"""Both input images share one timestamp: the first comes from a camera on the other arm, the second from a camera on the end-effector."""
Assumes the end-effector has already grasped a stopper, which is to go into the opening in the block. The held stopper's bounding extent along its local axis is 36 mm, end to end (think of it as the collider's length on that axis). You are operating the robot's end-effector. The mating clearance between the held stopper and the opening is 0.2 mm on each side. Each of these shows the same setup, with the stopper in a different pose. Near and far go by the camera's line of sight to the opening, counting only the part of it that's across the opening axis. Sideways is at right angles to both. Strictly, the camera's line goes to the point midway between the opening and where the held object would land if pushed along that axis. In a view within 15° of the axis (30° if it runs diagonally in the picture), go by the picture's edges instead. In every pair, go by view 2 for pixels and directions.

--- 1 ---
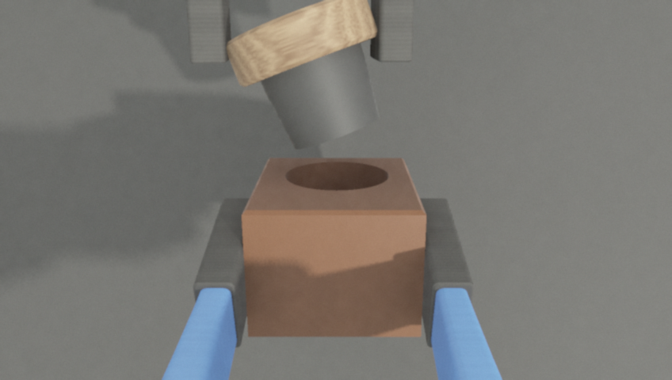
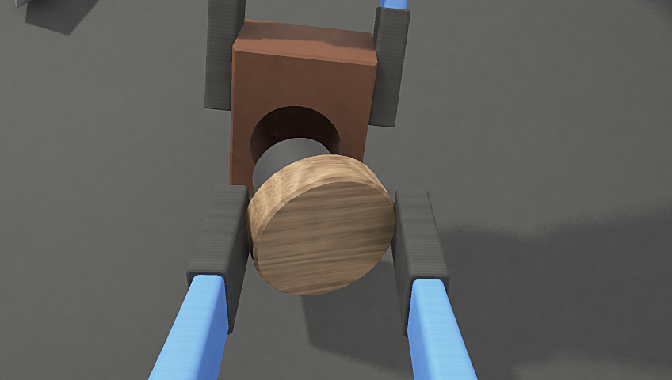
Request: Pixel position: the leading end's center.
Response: (293, 173)
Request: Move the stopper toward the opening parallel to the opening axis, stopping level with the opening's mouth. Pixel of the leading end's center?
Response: (295, 156)

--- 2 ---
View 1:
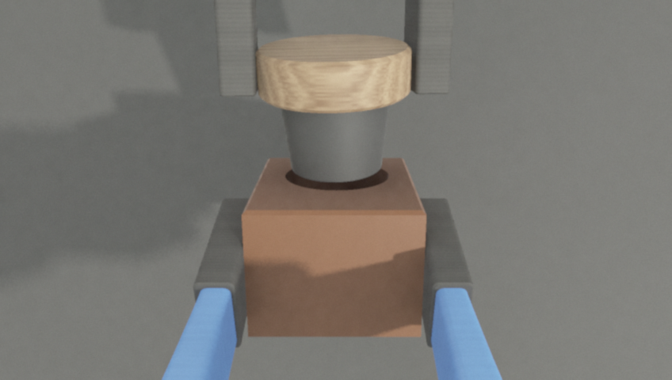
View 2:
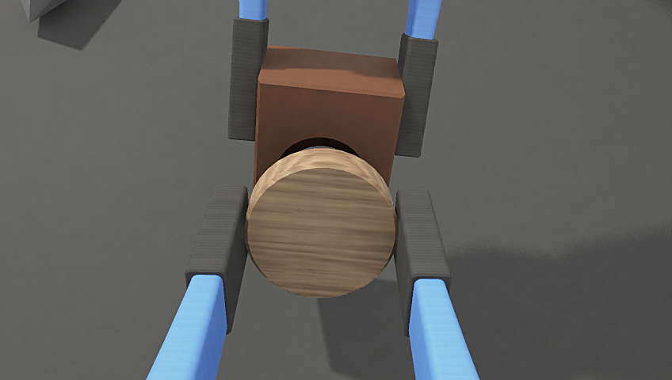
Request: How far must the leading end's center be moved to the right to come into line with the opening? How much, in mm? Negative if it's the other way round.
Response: -0.1
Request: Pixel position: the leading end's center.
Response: (320, 184)
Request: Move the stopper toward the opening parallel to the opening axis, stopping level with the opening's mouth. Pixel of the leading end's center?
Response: (320, 179)

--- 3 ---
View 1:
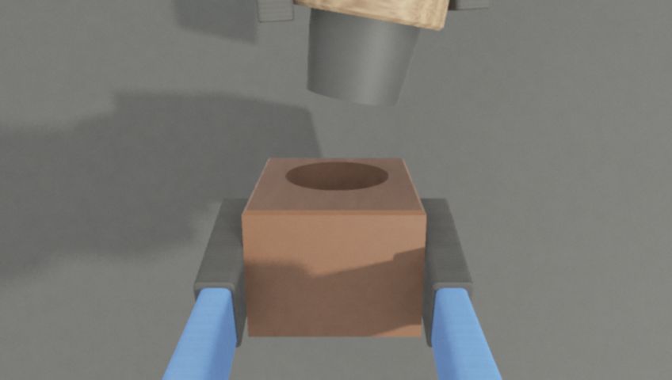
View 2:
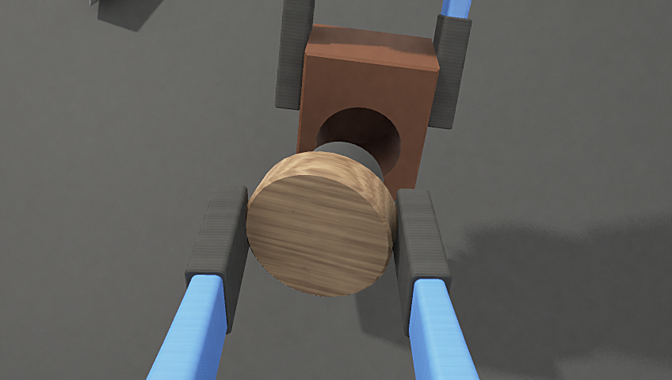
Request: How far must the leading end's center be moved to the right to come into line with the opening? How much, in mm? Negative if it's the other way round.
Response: 4.5
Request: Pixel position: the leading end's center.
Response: (342, 178)
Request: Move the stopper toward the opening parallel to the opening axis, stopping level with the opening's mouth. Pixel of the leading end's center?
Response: (346, 146)

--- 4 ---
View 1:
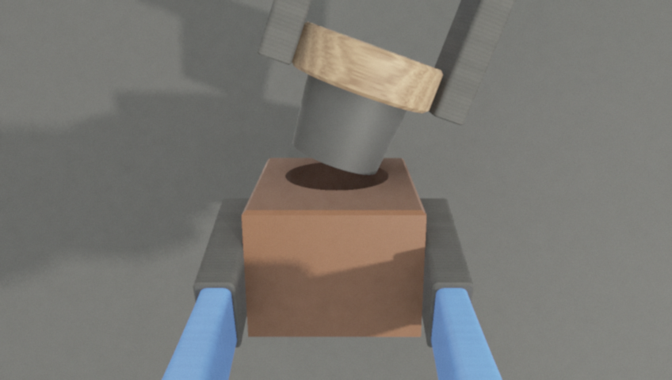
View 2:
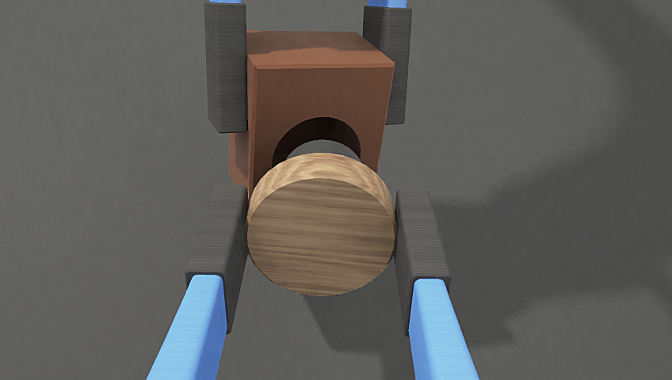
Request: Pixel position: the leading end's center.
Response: (322, 176)
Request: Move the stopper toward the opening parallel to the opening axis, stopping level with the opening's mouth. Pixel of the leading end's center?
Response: (318, 169)

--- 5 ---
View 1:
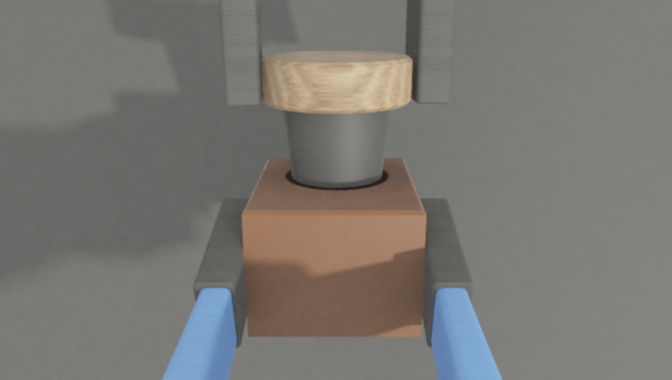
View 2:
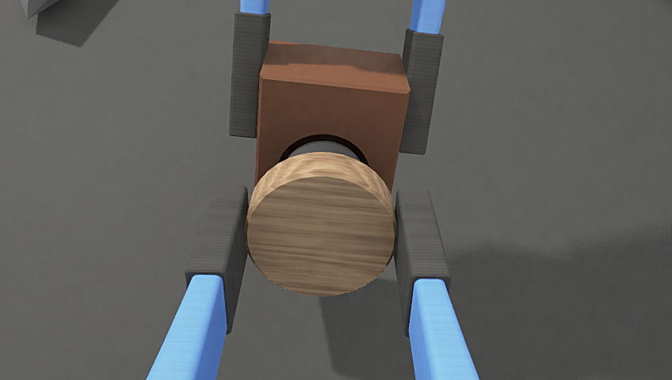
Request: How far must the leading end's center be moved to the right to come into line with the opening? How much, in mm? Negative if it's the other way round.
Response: 0.0
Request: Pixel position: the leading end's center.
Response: (323, 177)
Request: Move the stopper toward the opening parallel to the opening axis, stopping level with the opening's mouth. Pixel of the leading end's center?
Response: (323, 177)
